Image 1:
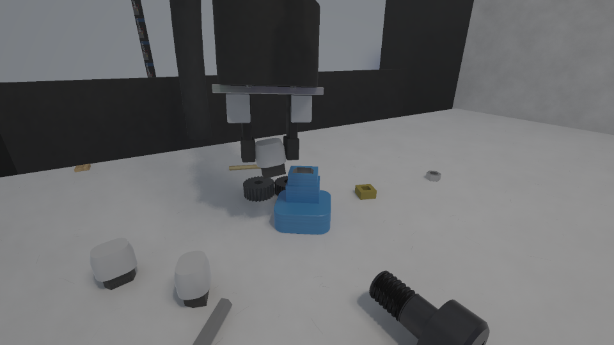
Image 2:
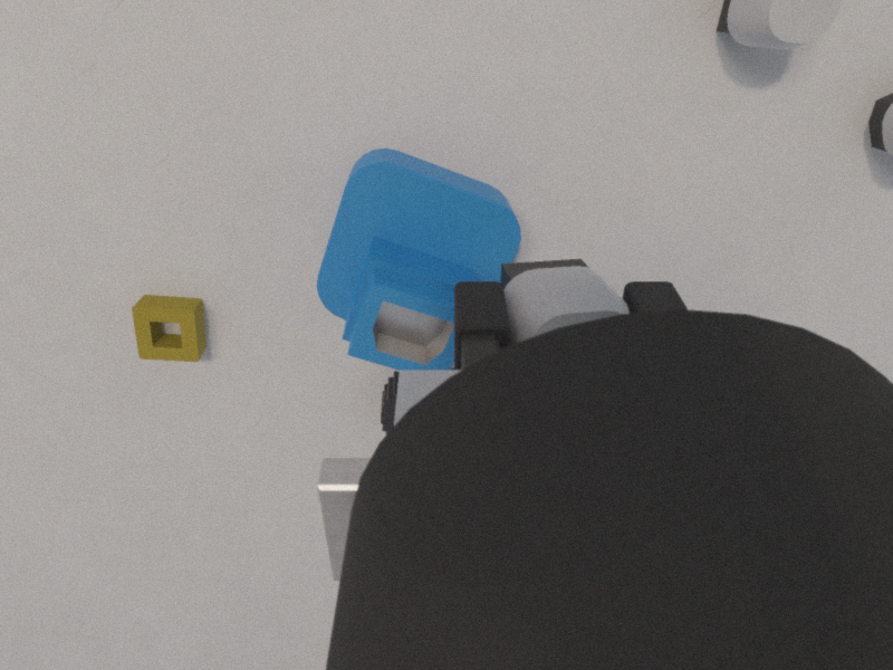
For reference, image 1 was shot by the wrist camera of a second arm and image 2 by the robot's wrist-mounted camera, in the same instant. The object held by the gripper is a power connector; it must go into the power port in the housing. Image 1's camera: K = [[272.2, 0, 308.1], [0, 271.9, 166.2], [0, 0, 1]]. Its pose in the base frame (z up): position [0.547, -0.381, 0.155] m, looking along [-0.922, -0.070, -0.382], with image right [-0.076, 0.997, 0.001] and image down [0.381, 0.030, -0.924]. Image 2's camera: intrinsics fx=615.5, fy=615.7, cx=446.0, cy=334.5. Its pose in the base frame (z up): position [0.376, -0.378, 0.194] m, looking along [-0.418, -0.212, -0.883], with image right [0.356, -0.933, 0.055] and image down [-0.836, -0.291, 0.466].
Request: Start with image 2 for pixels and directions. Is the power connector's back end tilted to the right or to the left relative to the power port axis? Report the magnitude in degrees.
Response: 6 degrees right
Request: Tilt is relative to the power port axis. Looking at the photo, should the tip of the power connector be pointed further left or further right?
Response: It should be pointed further right.
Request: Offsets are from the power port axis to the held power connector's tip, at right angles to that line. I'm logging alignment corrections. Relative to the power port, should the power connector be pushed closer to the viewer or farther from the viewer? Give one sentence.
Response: It should be pushed farther from the viewer.
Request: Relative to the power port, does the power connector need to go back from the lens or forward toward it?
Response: Back from the lens, 9.3 mm.
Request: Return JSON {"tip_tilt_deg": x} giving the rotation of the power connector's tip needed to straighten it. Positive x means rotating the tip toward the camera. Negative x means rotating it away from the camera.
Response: {"tip_tilt_deg": -3}
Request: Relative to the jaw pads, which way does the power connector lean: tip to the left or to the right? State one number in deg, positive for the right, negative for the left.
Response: -9
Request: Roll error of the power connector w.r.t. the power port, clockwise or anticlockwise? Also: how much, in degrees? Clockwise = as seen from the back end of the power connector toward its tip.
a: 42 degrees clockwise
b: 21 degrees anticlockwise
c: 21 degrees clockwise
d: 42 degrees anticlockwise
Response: b
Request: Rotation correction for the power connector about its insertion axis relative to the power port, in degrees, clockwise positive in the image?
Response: +21
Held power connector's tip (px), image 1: (273, 173)
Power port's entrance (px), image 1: (303, 170)
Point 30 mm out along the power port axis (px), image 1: (303, 140)
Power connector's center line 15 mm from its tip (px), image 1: (270, 157)
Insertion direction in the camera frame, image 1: [0.00, 0.92, 0.38]
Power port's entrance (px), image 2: (410, 335)
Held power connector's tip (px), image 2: (538, 287)
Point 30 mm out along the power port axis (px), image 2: (410, 398)
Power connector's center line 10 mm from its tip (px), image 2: (551, 306)
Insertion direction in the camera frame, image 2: [-0.06, -0.47, 0.88]
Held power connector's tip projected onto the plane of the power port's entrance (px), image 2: (533, 276)
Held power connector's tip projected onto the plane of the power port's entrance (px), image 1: (273, 181)
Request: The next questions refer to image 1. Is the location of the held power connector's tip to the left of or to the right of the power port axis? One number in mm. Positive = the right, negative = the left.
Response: -27.7
